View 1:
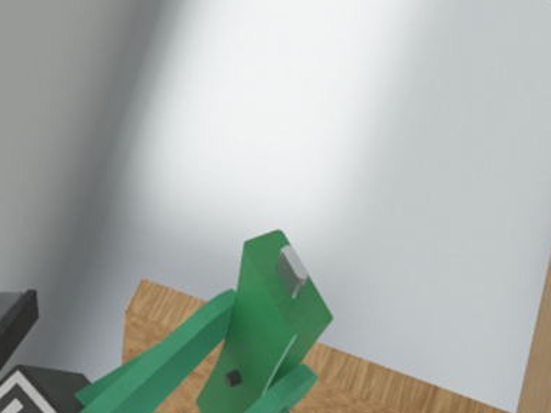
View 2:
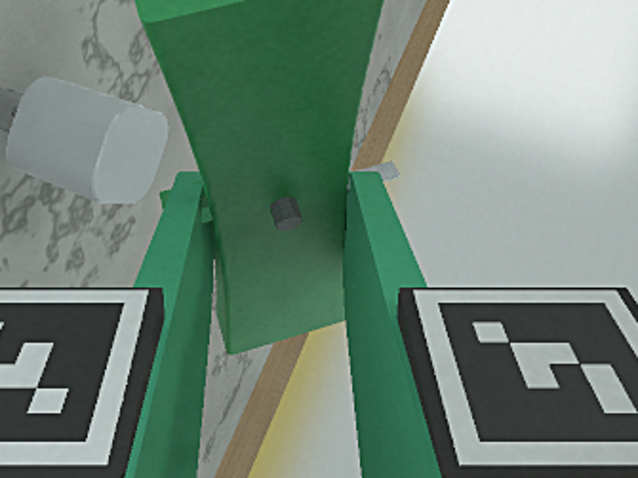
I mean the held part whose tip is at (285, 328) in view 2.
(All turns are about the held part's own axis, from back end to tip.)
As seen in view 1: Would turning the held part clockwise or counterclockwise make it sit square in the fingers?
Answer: counterclockwise
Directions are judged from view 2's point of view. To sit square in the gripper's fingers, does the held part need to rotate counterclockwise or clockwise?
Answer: clockwise
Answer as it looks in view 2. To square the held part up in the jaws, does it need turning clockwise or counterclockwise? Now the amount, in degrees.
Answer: clockwise, 16°
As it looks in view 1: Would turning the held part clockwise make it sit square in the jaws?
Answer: no
